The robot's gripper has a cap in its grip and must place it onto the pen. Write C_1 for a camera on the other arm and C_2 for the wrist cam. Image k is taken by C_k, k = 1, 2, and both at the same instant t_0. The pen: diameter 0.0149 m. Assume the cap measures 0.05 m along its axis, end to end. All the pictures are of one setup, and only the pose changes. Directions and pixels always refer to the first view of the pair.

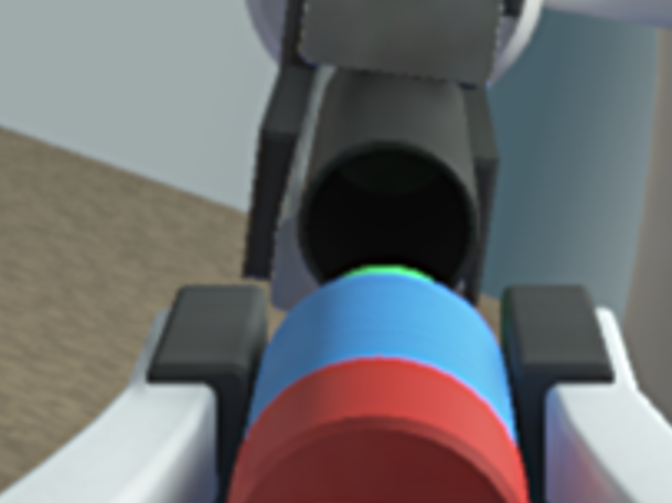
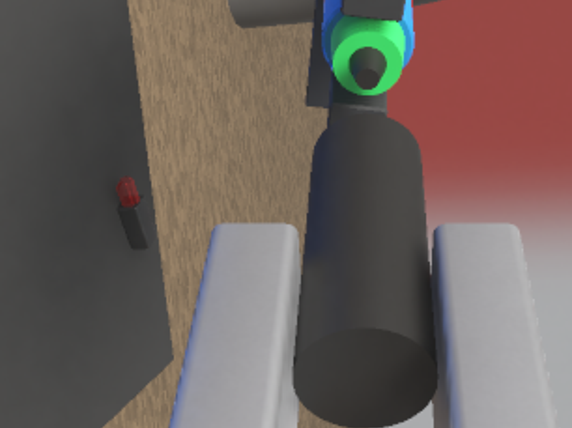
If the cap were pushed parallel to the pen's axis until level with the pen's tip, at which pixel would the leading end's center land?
(384, 323)

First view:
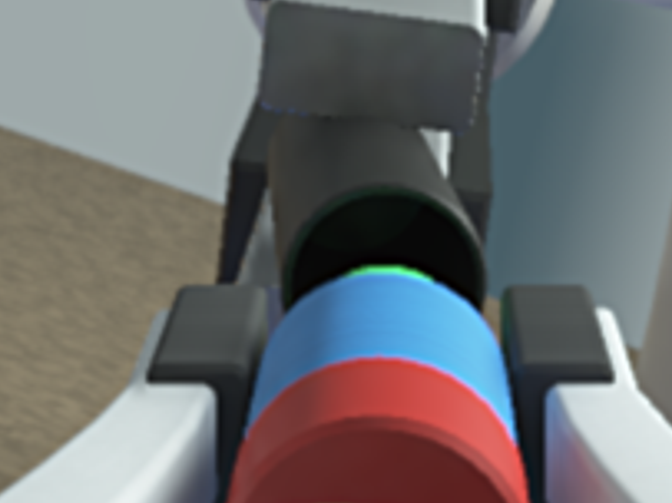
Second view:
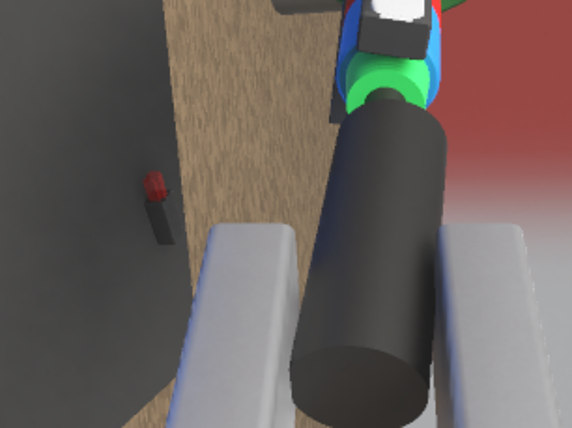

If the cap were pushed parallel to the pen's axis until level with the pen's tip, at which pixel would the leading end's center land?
(383, 305)

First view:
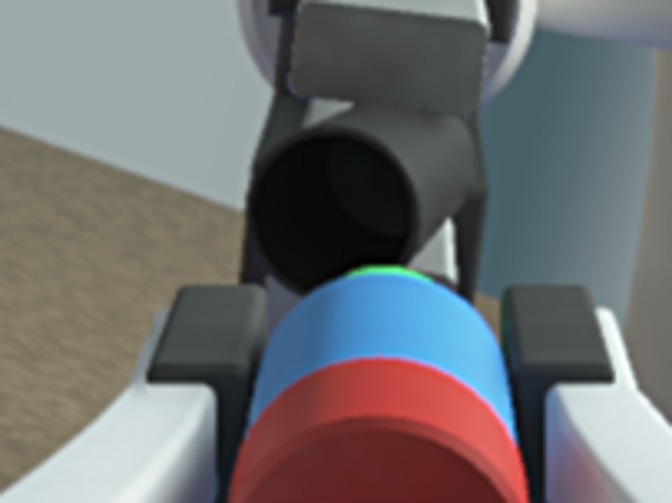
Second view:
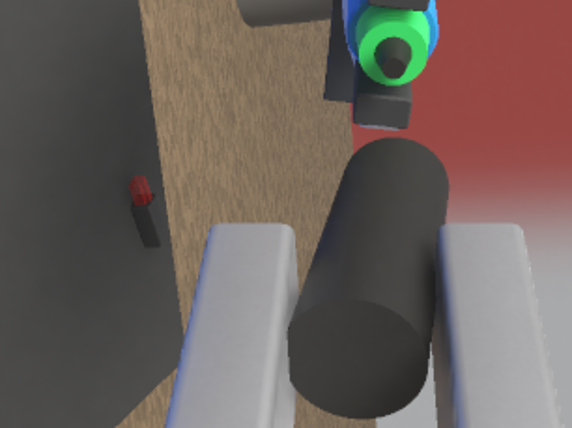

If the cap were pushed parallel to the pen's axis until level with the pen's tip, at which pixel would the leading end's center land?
(317, 317)

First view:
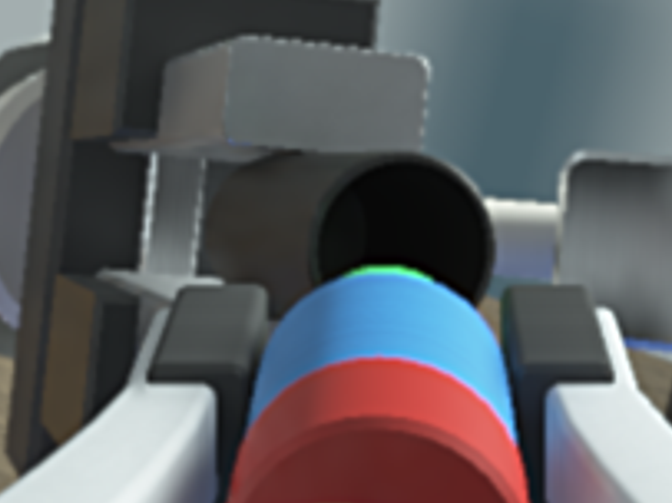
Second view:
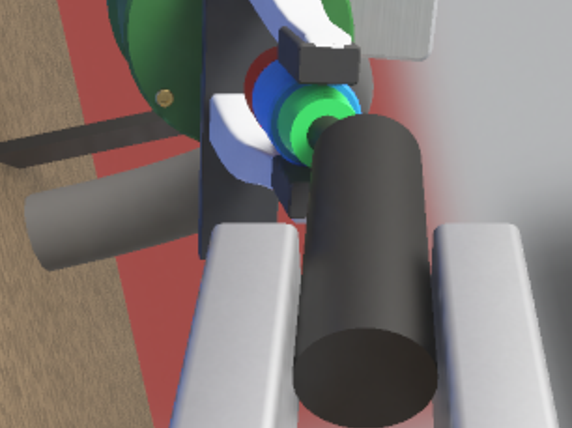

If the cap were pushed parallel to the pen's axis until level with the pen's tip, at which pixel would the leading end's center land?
(403, 301)

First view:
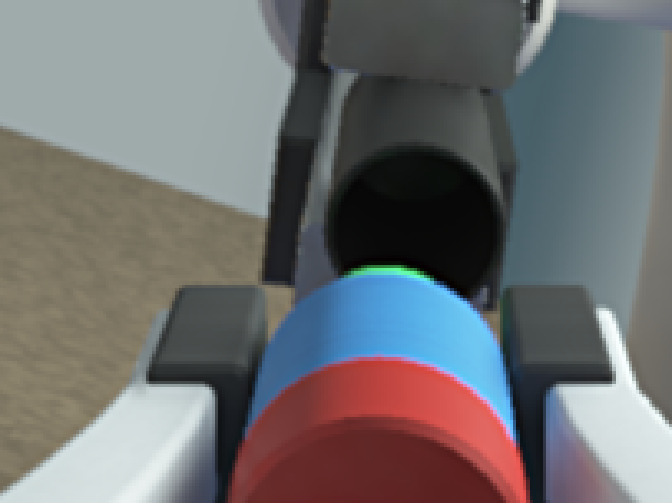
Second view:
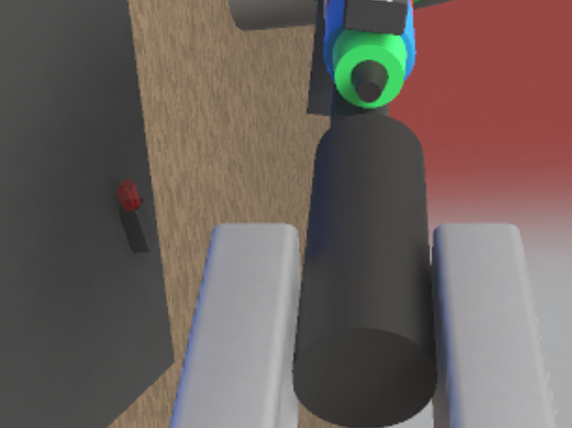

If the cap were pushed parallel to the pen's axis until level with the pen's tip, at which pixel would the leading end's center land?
(417, 326)
